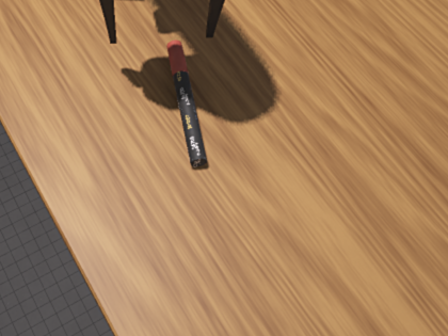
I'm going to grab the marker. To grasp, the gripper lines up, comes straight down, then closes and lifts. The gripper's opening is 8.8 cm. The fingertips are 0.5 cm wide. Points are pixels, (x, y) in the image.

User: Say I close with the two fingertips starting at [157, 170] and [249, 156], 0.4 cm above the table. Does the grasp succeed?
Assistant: Yes.
